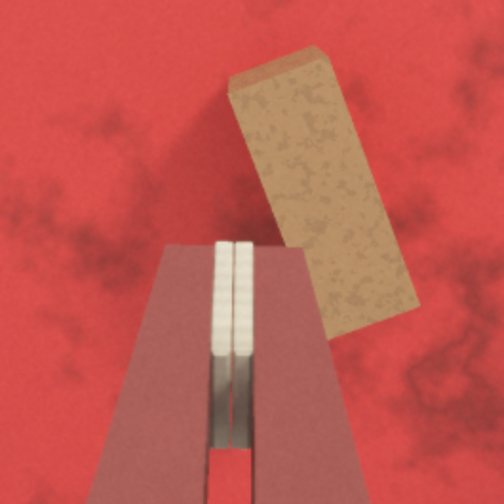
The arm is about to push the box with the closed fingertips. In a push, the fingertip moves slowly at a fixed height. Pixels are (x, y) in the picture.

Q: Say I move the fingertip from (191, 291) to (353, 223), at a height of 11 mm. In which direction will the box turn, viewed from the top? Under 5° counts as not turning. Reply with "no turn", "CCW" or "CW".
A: CCW
